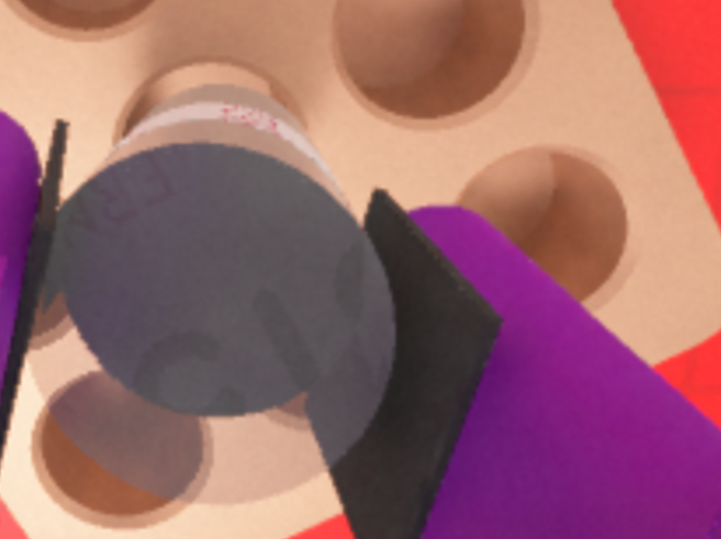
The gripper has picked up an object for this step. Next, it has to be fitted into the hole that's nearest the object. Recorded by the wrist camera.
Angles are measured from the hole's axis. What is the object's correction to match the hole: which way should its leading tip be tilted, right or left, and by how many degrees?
Left, 5 degrees

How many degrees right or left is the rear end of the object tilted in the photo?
5° left.

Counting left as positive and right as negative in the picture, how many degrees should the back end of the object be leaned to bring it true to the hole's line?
-5°

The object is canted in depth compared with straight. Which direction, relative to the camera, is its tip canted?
Away from the camera

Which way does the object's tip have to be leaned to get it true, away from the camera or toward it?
Toward

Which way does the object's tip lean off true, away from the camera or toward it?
Away
